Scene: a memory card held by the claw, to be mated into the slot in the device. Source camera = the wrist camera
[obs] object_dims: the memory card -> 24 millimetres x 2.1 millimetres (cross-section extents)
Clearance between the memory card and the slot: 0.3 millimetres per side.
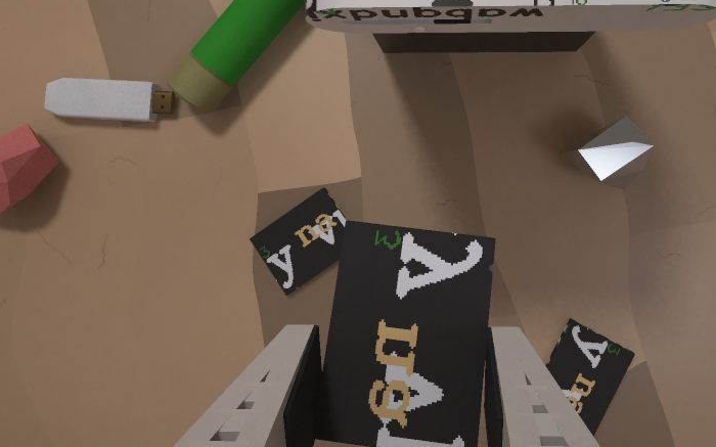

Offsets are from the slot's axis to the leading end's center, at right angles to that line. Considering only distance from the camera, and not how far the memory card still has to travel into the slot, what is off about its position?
It is too close to the camera
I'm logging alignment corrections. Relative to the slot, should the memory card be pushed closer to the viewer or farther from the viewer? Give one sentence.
It should be pushed farther from the viewer.
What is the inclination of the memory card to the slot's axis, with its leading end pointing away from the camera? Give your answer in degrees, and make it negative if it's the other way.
11
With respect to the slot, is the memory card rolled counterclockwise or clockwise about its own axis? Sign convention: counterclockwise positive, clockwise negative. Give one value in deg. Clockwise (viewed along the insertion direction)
-1
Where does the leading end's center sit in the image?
(420,229)
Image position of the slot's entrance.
(417,22)
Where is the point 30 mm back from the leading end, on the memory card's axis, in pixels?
(395,433)
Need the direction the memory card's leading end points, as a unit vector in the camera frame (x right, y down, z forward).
[0.12, -0.96, 0.25]
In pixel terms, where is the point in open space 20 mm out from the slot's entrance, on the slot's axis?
(417,141)
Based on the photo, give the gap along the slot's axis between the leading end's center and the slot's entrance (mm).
34.2 mm
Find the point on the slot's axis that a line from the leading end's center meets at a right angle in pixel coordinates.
(416,228)
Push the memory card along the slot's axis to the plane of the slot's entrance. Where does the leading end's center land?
(421,19)
